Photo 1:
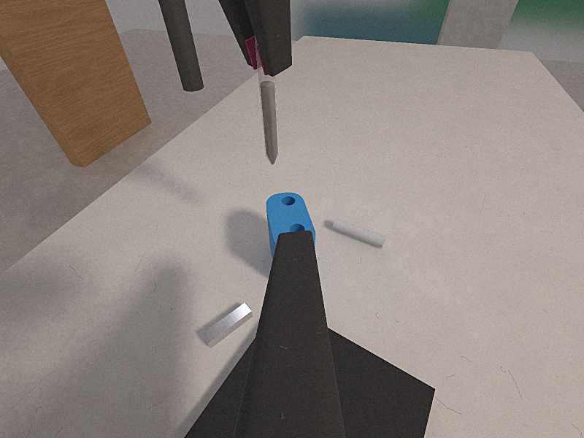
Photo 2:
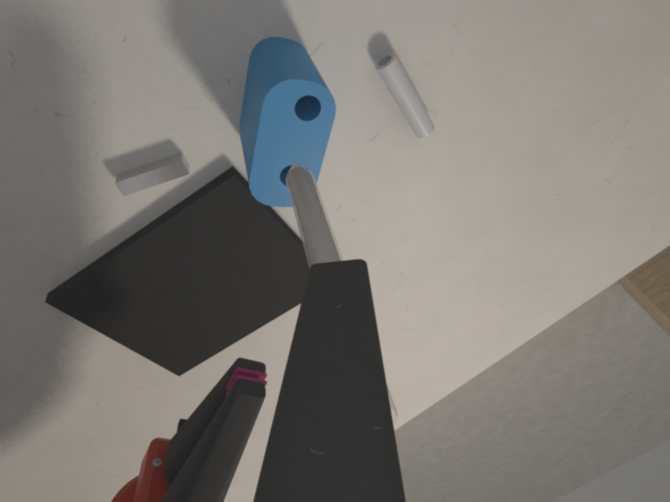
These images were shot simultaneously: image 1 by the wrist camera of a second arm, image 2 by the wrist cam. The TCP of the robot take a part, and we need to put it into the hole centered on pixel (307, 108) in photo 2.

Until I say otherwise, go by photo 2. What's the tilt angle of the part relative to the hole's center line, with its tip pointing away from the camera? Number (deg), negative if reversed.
-1

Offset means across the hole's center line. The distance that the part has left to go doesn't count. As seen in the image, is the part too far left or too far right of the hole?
Too far left

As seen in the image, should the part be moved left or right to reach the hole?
Right
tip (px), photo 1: (272, 164)
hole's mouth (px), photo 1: (288, 200)
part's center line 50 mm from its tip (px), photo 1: (267, 89)
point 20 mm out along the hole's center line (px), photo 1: (287, 180)
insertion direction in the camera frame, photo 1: [0.01, 0.71, 0.70]
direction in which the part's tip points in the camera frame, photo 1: [0.01, 0.69, 0.72]
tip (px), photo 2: (295, 165)
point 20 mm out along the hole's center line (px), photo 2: (318, 130)
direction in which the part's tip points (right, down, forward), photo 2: [-0.22, -0.66, 0.72]
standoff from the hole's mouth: 39.1 mm
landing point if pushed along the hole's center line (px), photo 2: (278, 116)
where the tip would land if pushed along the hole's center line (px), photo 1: (275, 207)

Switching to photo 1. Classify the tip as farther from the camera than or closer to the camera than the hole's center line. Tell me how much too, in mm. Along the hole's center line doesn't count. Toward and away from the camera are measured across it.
closer, 6.6 mm
